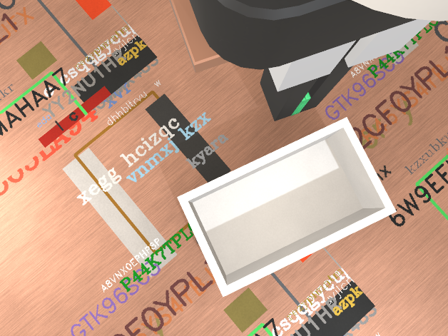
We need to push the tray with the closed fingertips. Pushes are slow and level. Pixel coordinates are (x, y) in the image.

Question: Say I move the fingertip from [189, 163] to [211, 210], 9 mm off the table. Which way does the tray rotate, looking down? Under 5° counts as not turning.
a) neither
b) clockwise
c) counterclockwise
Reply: c
